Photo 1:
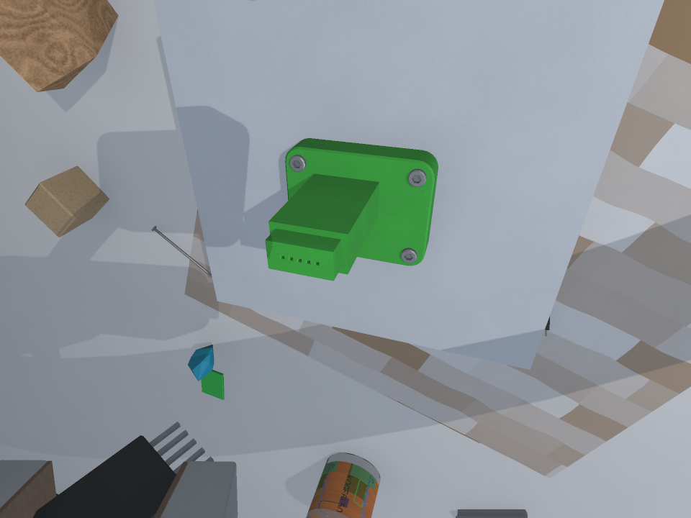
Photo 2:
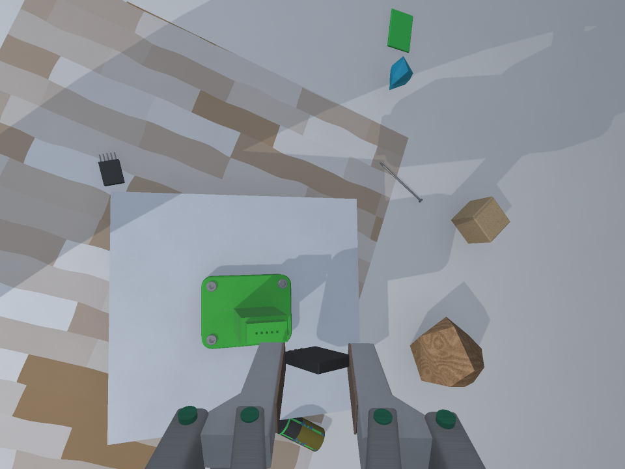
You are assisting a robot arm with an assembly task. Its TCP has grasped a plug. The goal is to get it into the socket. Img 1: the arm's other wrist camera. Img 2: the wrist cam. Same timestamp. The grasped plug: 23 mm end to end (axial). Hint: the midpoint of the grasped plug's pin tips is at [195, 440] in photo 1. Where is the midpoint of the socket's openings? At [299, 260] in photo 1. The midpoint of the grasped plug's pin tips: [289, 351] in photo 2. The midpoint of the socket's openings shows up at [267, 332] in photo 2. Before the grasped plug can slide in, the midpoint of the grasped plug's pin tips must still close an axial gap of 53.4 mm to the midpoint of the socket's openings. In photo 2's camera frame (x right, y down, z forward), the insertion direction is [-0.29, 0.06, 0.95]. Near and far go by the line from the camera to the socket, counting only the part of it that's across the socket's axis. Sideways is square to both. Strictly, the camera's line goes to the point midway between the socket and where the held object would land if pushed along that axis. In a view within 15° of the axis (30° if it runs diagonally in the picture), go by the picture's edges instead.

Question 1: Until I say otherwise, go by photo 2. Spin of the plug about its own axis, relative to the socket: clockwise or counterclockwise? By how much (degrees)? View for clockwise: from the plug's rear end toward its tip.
clockwise, 1°
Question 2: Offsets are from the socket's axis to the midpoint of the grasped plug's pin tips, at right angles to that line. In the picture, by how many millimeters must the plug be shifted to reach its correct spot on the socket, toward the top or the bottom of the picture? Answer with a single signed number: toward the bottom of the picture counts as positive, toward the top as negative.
+4 mm
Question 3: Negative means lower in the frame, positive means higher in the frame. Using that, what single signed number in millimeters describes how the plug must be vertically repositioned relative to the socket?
-4 mm
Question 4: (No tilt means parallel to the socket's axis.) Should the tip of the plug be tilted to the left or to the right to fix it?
The tip should be tilted to the right.
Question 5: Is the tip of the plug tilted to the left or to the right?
The tip is tilted to the left.
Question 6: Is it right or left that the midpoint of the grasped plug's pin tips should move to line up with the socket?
right
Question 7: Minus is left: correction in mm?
2 mm
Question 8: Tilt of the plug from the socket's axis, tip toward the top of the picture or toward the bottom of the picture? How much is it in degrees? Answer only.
down, 1°
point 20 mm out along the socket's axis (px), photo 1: [267, 306]
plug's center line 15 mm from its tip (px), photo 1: [110, 508]
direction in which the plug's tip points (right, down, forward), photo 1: [0.65, -0.43, 0.63]
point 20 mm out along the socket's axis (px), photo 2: [275, 341]
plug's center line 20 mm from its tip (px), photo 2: [327, 362]
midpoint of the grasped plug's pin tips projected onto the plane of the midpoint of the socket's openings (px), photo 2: [263, 325]
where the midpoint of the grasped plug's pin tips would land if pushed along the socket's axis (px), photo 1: [306, 272]
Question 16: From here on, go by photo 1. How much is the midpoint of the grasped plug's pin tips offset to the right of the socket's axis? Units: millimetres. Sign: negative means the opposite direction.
3
